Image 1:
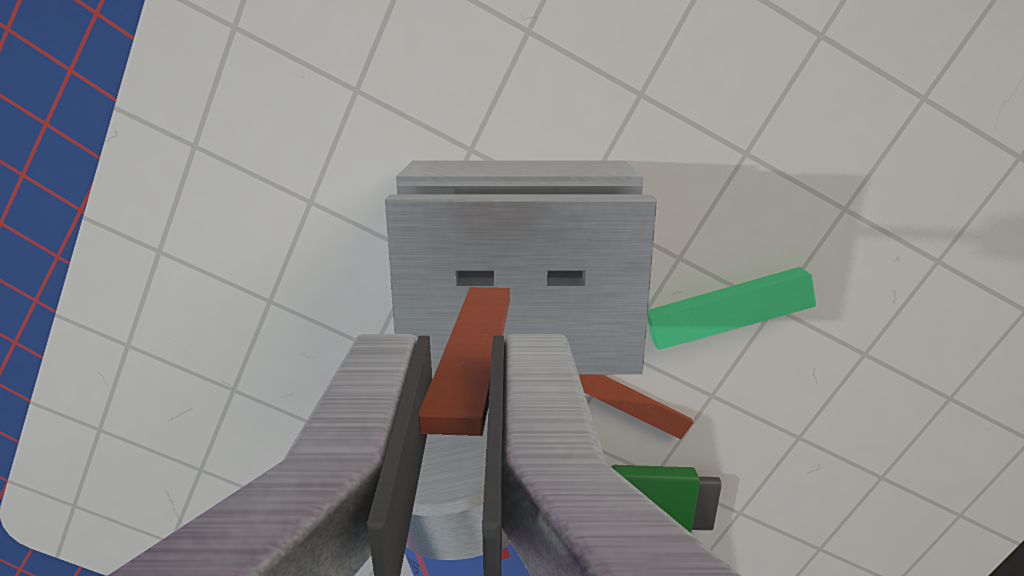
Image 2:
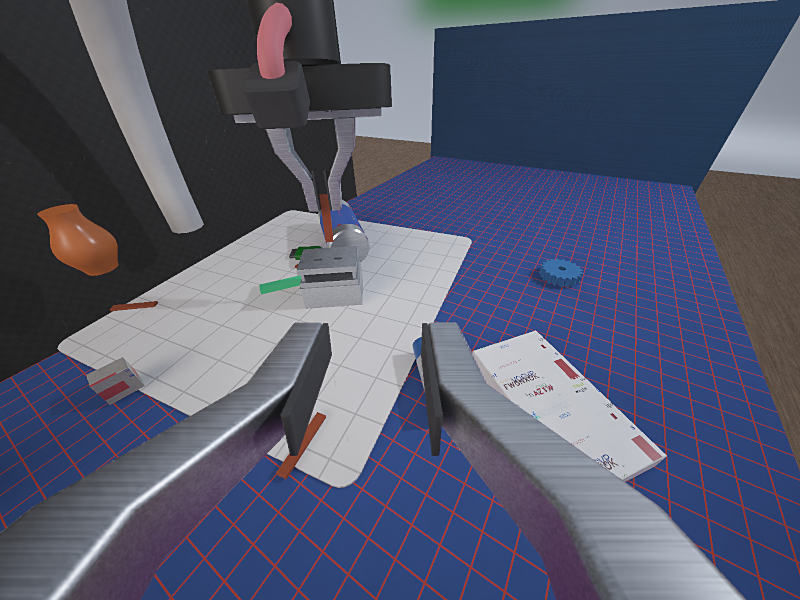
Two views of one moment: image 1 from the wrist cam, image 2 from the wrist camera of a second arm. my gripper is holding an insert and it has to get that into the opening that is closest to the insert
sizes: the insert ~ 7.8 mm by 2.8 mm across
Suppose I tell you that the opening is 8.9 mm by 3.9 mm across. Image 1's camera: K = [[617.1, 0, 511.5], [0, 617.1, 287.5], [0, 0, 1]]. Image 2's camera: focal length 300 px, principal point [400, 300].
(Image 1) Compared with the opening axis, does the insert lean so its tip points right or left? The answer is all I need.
Right
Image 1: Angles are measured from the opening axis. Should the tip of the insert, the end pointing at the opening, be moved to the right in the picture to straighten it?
No
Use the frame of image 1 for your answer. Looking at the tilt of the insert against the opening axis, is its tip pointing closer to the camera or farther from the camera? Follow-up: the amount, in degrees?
0°
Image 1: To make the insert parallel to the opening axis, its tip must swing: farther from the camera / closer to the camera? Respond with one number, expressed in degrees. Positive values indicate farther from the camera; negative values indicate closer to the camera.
0
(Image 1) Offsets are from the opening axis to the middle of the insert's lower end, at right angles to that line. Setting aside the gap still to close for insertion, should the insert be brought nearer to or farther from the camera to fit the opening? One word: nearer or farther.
farther
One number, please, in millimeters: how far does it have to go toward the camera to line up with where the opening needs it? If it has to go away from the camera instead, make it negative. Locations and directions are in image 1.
-5.3 mm
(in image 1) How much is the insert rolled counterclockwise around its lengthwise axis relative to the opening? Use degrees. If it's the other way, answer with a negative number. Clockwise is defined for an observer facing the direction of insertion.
0
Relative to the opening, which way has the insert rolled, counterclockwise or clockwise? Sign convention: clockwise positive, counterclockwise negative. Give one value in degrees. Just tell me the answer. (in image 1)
0
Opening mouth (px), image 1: [474, 278]
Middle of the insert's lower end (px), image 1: [490, 293]
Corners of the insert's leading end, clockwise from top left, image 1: [469, 286], [510, 287], [510, 301], [470, 300]
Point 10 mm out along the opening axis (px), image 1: [472, 293]
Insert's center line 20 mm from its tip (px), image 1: [477, 334]
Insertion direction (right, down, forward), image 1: [0.00, -0.34, 0.94]
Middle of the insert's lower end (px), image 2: [329, 241]
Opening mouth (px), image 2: [338, 258]
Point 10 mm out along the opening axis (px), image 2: [336, 250]
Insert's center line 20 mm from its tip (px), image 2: [327, 222]
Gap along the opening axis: 23.0 mm
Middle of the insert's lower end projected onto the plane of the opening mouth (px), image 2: [333, 261]
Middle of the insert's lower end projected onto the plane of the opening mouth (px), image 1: [493, 258]
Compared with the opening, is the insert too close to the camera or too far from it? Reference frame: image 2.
Too close
